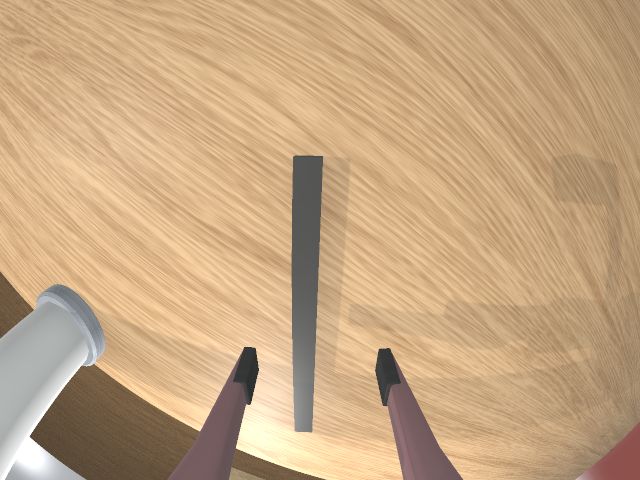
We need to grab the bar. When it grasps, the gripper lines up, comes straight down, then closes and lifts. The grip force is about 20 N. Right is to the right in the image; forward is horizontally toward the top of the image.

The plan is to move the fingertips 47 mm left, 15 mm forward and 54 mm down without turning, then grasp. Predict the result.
A finger hits the bar on the way in.

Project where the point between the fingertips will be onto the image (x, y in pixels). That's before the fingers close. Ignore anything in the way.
[247, 287]

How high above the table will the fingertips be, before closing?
9 mm

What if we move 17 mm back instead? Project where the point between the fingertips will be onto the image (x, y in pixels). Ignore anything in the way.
[317, 382]

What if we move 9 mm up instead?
[317, 373]

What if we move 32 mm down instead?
[317, 326]

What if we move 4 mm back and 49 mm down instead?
[317, 316]
